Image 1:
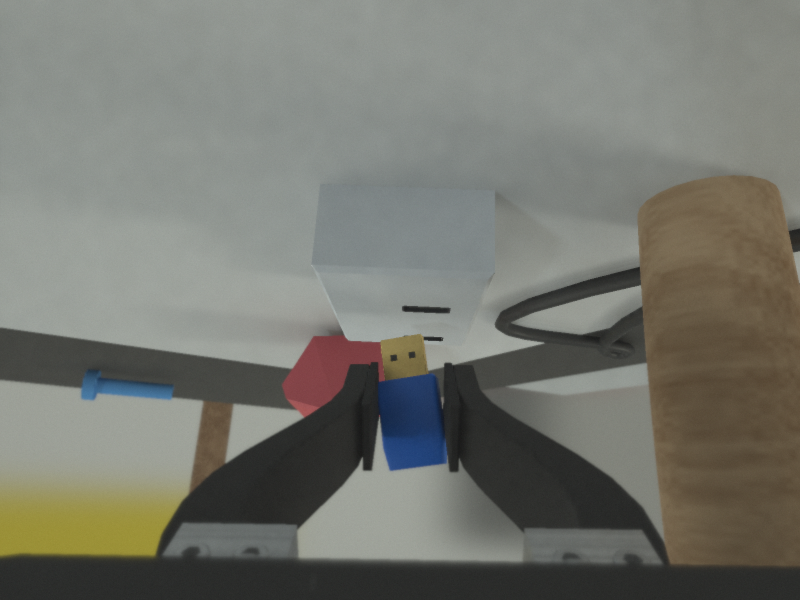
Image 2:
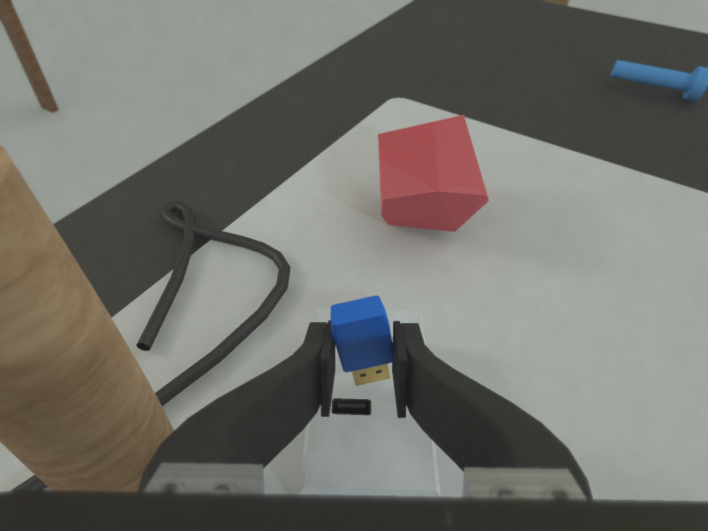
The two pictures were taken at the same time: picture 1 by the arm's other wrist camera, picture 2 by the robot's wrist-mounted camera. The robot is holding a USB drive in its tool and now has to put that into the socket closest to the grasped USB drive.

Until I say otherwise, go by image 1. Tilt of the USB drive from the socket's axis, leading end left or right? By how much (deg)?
left, 10°

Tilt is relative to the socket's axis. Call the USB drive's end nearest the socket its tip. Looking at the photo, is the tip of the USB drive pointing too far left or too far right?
It's pointing too far left.

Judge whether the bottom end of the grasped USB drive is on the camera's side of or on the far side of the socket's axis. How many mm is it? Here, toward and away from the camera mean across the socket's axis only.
far side, 7.7 mm

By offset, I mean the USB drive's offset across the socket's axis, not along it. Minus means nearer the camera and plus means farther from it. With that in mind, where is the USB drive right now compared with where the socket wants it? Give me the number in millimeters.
+7.7 mm

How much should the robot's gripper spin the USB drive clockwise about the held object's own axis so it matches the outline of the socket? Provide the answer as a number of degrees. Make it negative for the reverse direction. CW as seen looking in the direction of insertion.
+10

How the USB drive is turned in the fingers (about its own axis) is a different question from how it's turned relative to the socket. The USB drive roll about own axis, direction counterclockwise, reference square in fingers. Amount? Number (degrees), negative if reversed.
+10

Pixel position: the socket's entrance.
(426, 309)

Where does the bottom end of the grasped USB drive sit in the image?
(401, 338)

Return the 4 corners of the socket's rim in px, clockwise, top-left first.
(404, 306), (448, 308), (447, 313), (404, 311)

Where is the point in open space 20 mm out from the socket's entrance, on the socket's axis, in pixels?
(423, 381)

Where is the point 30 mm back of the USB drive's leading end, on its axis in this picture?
(415, 445)

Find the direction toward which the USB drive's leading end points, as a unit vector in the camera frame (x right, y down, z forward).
[-0.13, -0.95, 0.30]

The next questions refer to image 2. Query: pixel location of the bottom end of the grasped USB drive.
(371, 376)

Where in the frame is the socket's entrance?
(351, 406)

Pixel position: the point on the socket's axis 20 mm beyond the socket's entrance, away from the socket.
(353, 375)

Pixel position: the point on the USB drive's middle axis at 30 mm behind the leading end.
(359, 322)

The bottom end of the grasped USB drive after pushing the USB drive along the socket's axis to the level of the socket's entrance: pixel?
(370, 387)

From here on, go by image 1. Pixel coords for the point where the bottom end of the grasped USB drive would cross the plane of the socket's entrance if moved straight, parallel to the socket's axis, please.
(403, 316)
